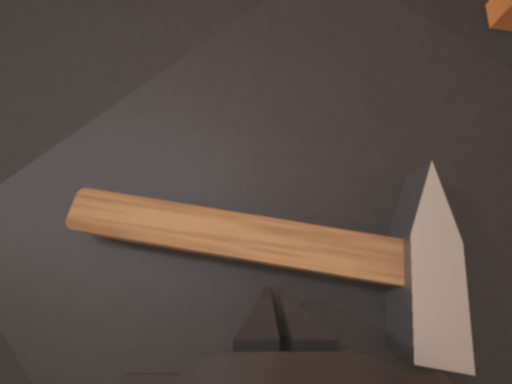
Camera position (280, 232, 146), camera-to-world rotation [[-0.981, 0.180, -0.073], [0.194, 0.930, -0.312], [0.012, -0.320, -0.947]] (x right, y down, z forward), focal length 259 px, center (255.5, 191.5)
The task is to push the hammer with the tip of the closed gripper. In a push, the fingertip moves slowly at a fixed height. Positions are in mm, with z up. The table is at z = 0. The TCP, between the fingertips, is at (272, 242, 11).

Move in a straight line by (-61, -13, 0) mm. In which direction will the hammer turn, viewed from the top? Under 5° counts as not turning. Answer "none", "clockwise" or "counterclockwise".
clockwise

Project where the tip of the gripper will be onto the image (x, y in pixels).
(382, 248)

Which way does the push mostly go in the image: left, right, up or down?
right

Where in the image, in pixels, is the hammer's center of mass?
(401, 269)

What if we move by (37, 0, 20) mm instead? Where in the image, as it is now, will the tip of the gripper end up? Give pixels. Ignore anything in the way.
(187, 321)

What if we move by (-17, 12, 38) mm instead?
(339, 333)

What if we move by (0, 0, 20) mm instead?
(276, 302)

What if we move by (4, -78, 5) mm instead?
(236, 154)

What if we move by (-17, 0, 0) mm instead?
(306, 291)

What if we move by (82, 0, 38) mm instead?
(34, 360)

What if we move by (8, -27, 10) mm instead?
(246, 244)
